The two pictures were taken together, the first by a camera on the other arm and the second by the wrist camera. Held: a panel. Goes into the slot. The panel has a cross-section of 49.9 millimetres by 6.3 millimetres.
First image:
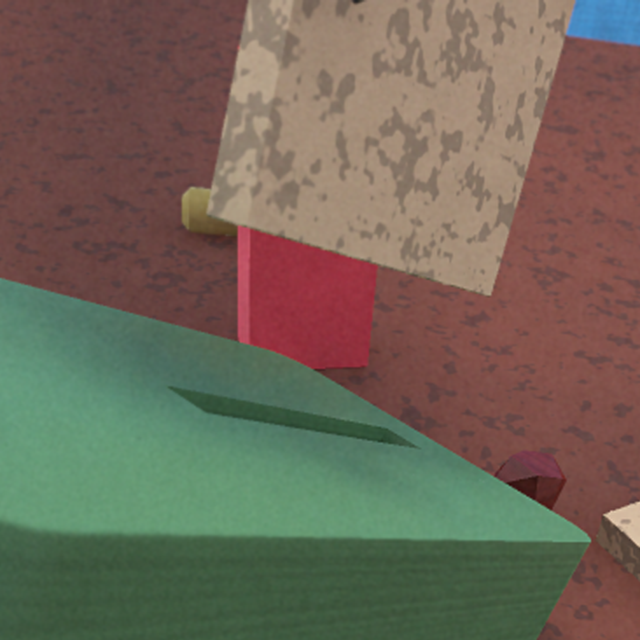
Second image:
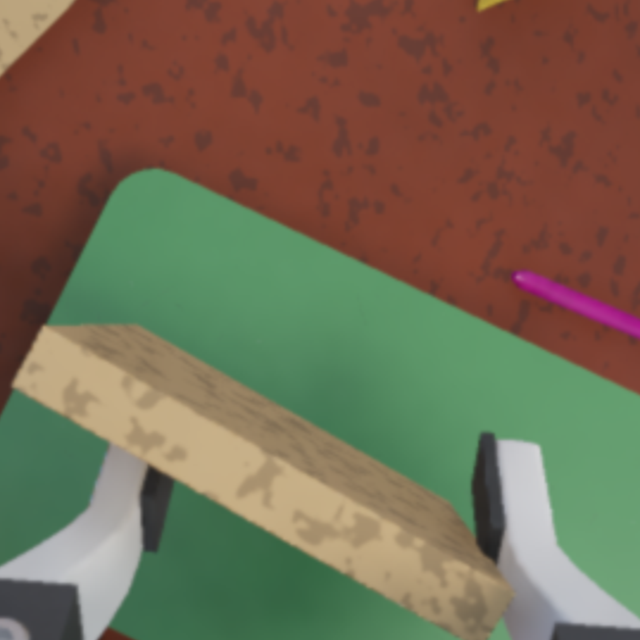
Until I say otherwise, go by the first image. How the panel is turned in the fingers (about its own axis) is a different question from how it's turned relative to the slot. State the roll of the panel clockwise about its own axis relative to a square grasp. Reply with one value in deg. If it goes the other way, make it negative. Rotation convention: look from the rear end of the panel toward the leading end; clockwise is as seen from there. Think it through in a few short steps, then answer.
Across its leading end, its midline runs from (349, 257) to (387, 267)
Square in the fingers, that would run from (344, 255) to (391, 269)
So it's rolled about 26° clockwise
Final answer: 26

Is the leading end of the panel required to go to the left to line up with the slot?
no

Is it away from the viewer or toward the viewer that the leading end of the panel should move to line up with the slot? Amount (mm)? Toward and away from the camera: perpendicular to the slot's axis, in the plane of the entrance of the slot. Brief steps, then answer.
Leading end at (368, 262), slot at (311, 421)
Gap along the axis ≈ 22.5 mm
Pushed straight in, it lands at (297, 424)
Its miss has a component of 7.8 px toward the viewer
Scale that way ≈ 1.36 px/mm
Offset = 7.8 / 1.36 = 5.7 mm
Final answer: away, 5.7 mm

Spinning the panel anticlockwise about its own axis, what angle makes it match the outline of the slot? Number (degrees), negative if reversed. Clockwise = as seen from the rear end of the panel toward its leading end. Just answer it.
4

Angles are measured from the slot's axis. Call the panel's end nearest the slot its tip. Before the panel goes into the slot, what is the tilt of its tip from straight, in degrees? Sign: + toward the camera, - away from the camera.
+2°

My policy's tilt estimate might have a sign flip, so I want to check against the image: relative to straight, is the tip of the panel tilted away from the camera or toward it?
The tip is tilted toward the camera.

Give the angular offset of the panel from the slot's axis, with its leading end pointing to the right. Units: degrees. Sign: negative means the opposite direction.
10

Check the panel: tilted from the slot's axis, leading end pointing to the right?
yes

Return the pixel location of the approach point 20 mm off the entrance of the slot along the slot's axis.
(371, 284)

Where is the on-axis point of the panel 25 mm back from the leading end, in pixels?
(421, 46)

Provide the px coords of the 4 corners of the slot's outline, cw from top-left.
(163, 385), (386, 428), (422, 449), (206, 412)

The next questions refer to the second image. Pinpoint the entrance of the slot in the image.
(250, 440)

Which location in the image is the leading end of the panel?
(282, 433)

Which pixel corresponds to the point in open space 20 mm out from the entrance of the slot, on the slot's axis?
(241, 430)

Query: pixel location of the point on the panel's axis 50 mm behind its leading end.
(265, 487)

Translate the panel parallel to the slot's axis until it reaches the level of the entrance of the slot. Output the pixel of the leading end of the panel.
(287, 443)

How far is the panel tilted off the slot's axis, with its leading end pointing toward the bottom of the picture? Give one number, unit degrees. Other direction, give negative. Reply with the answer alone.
-10

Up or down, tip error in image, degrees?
Up 10°
